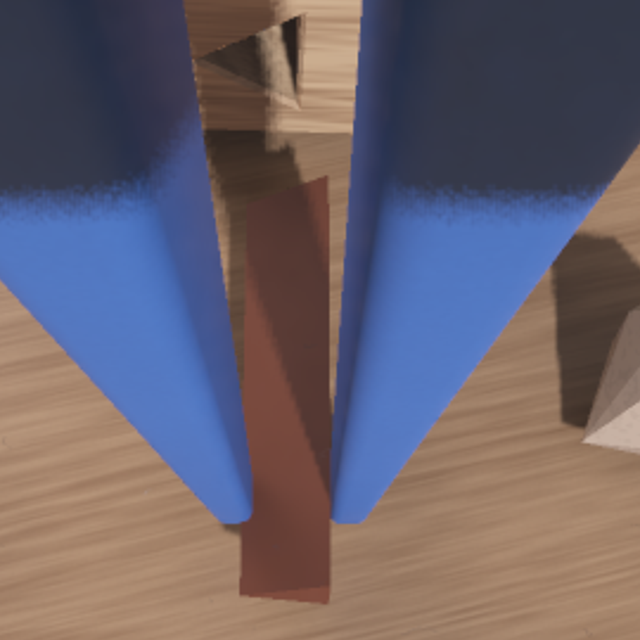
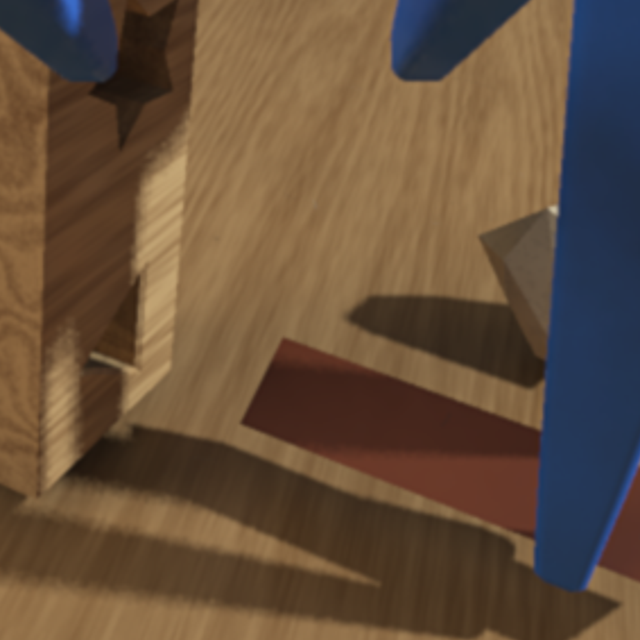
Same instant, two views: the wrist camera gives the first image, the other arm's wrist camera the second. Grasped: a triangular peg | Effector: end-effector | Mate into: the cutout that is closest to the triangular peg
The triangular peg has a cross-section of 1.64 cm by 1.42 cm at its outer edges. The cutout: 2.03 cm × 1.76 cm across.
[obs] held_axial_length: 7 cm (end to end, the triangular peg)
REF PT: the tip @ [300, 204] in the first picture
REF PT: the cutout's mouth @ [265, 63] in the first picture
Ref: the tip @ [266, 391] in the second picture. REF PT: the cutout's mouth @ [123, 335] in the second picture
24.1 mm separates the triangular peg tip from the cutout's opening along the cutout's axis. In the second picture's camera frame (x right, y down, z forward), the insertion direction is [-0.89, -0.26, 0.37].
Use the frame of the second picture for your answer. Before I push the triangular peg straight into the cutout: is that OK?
No. Twist the triangular peg 3° clockwise, as seen from its rear end. Move the triangular peg 8 mm closer to the camera. Then push it straight in.
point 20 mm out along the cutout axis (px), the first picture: [264, 162]
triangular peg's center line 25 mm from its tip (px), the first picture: [300, 334]
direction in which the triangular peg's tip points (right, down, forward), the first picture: [0.00, -0.97, 0.23]
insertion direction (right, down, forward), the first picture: [0.00, -0.97, 0.23]
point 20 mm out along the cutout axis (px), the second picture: [228, 375]
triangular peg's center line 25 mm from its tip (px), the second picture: [406, 445]
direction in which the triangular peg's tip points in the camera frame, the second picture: [-0.89, -0.26, 0.37]
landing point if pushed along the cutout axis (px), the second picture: [141, 344]
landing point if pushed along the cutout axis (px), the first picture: [300, 87]
